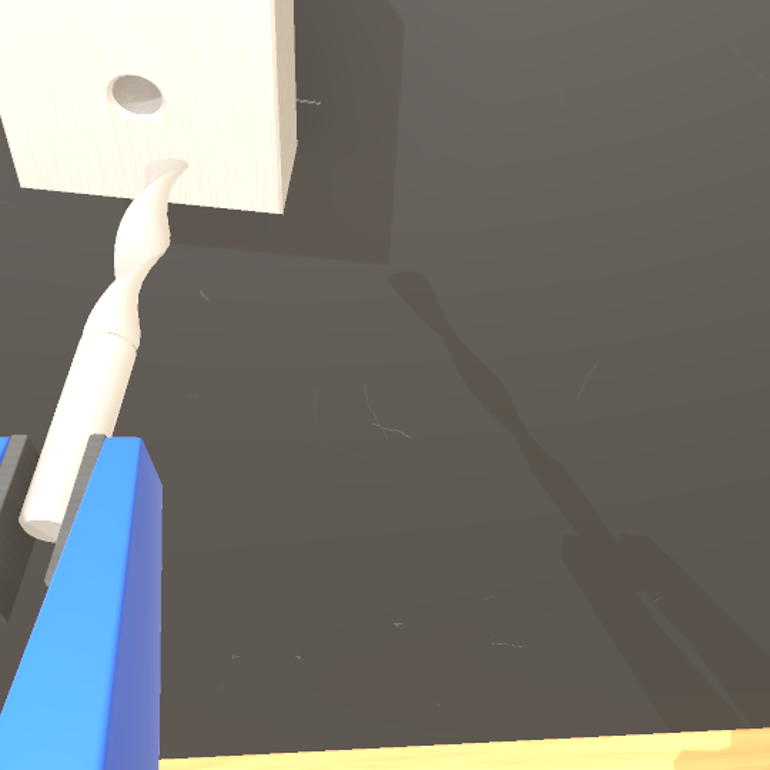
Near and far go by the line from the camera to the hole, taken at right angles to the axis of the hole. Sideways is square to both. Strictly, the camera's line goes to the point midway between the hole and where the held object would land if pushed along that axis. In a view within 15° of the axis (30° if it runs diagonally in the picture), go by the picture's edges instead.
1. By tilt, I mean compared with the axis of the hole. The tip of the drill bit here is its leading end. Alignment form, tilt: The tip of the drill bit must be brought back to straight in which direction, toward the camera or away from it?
The tip must be brought back 3° away from the camera.
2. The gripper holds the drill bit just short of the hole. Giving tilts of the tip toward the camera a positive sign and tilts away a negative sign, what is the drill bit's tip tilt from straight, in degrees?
+3°
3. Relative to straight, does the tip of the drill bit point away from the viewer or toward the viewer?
toward
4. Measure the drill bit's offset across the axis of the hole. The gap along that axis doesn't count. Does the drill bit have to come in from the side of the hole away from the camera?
No
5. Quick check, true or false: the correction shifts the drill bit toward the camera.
False
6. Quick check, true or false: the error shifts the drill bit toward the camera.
True
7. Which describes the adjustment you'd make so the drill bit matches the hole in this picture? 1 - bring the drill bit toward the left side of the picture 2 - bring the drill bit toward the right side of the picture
1
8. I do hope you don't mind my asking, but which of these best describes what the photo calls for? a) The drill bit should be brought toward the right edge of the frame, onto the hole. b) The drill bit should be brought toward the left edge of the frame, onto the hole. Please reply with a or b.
b
